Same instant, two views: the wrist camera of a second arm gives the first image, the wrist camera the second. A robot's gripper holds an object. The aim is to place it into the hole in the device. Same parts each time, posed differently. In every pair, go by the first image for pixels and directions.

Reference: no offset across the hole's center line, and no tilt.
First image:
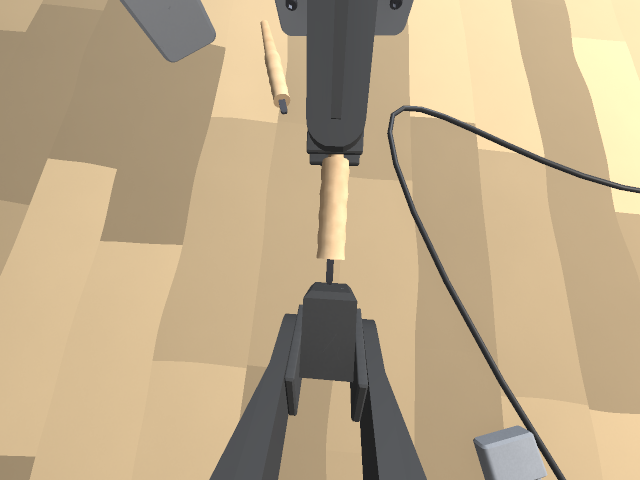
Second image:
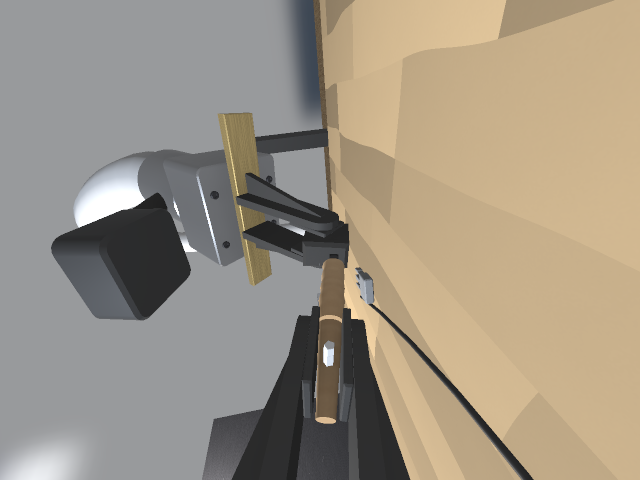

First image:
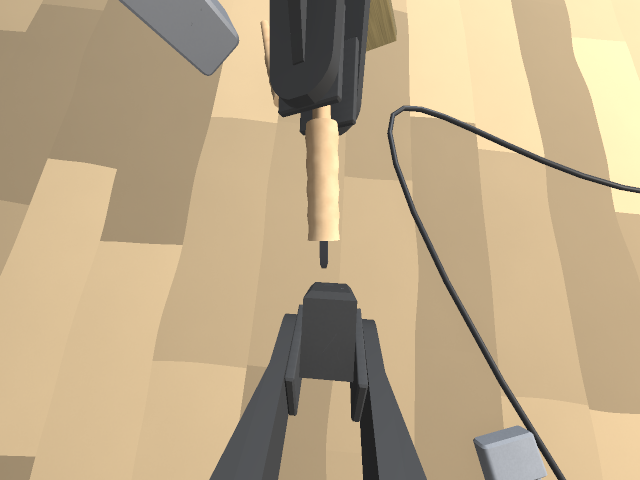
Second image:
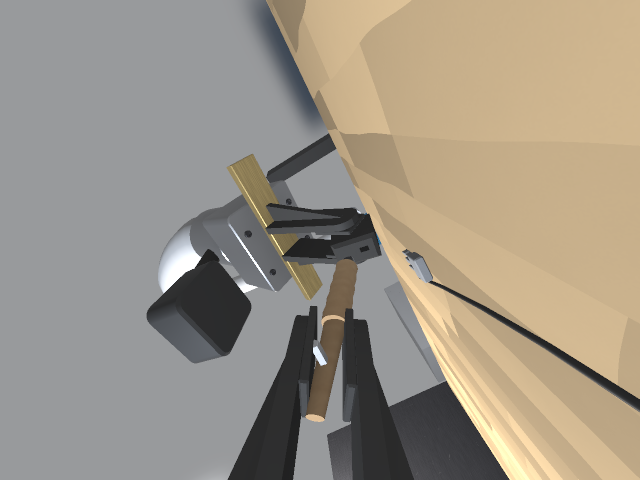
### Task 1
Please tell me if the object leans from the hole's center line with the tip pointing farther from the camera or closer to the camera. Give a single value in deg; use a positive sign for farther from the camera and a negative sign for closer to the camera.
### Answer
7

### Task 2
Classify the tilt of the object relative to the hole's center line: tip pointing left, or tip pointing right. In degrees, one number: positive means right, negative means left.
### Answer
4

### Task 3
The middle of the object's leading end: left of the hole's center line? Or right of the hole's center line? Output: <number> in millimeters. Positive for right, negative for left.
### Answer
-1.8

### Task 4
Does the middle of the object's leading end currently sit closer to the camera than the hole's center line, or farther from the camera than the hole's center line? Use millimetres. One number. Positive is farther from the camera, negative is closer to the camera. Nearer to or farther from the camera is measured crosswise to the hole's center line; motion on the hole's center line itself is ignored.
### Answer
-7.6
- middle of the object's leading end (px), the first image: [324, 267]

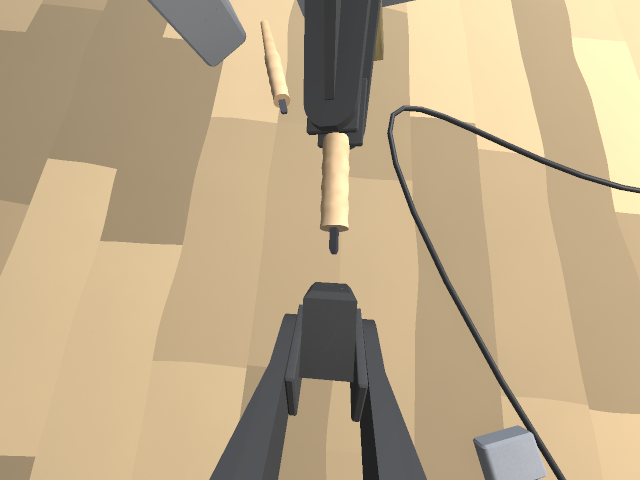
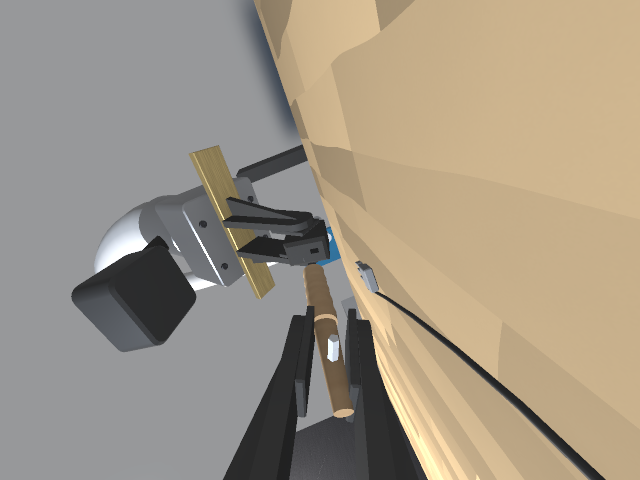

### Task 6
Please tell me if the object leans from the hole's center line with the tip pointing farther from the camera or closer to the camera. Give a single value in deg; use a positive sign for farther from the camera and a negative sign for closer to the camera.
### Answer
-9

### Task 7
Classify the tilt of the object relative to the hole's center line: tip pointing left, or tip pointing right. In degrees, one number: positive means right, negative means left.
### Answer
2

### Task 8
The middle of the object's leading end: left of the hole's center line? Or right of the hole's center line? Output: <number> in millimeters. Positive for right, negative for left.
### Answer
1.0

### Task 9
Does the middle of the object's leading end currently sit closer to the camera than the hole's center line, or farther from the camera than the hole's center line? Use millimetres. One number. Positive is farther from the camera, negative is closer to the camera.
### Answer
-1.4
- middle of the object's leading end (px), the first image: [333, 253]

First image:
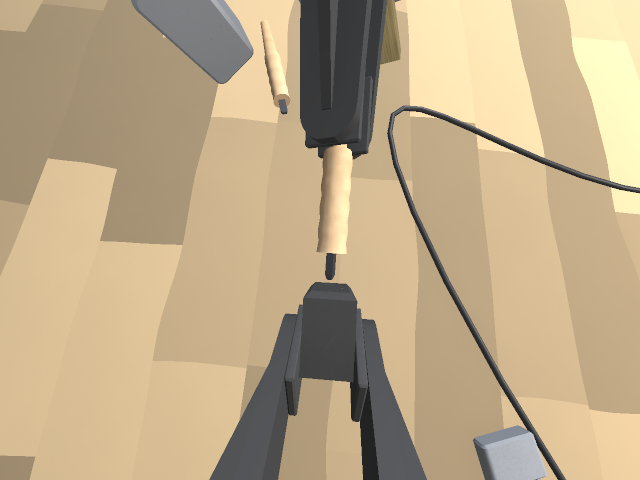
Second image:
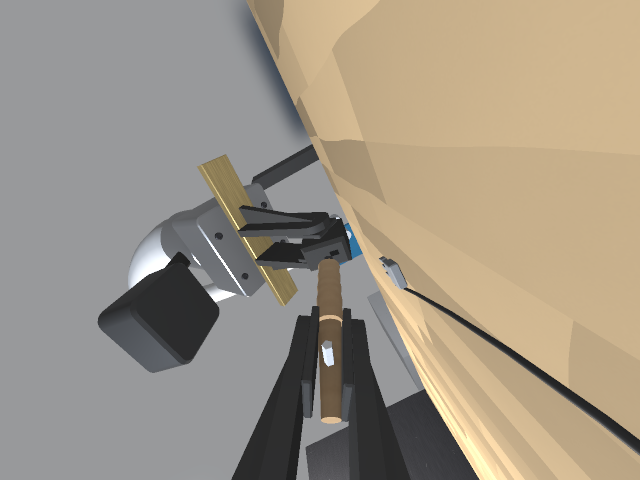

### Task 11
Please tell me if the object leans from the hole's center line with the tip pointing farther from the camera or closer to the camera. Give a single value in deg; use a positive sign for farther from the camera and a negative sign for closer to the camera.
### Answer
0

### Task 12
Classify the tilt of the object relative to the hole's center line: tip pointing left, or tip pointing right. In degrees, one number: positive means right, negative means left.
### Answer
-1

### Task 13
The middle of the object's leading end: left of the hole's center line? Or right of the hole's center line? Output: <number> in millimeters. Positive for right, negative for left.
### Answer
0.1

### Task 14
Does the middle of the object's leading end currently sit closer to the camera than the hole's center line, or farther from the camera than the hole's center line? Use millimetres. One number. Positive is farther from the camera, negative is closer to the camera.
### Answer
-2.9
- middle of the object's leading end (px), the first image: [329, 279]

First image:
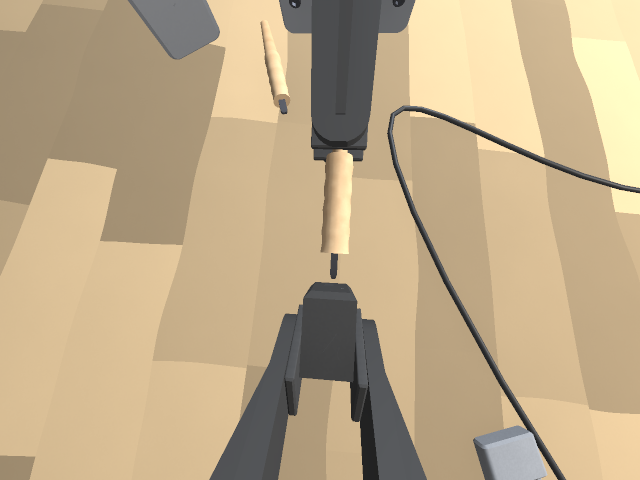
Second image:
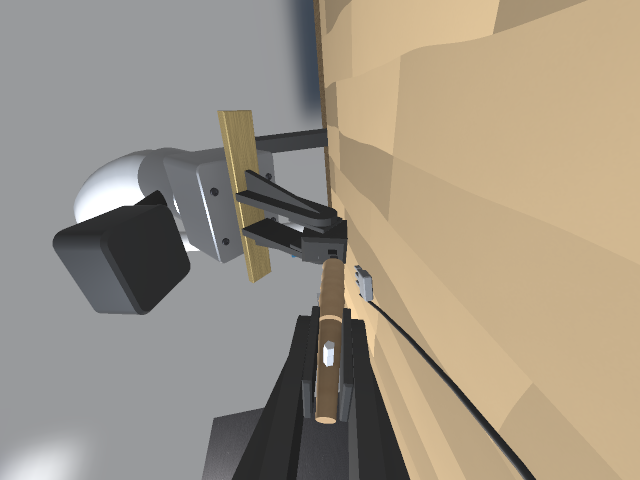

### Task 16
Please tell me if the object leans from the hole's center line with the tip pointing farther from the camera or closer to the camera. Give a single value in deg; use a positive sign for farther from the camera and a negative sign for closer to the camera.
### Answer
0

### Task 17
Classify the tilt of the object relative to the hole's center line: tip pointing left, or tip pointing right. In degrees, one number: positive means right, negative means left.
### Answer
0

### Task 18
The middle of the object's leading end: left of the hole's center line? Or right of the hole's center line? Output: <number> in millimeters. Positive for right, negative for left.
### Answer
1.3

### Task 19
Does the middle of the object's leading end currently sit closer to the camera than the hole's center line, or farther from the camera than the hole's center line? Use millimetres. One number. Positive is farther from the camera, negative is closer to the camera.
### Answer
0.8
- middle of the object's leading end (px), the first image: [333, 278]

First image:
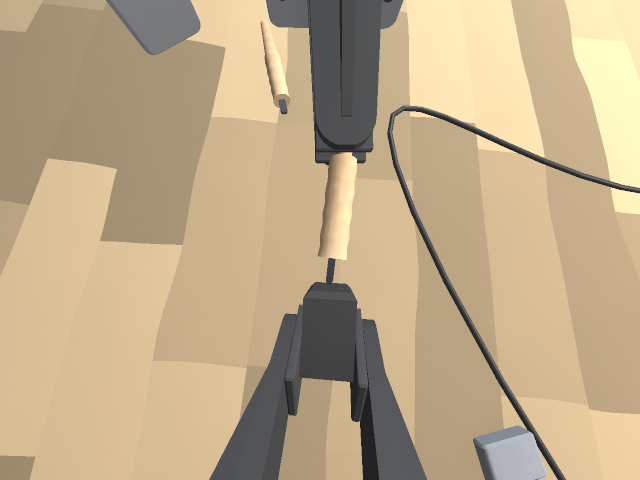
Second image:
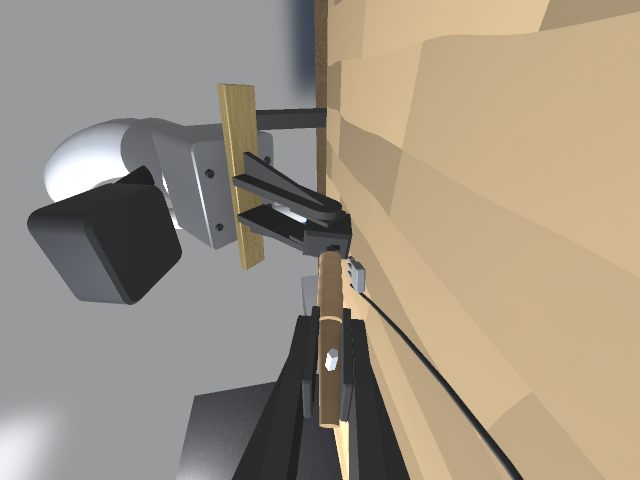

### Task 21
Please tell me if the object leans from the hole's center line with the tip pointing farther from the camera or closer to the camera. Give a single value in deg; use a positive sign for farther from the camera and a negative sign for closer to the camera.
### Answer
-2

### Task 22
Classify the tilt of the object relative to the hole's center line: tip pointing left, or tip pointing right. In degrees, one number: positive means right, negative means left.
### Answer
-4

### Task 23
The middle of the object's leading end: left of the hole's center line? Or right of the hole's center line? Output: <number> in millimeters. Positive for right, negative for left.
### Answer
-0.1

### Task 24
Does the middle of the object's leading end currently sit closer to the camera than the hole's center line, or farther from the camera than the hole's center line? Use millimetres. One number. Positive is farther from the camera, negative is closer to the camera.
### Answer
-2.5
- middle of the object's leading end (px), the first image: [328, 284]
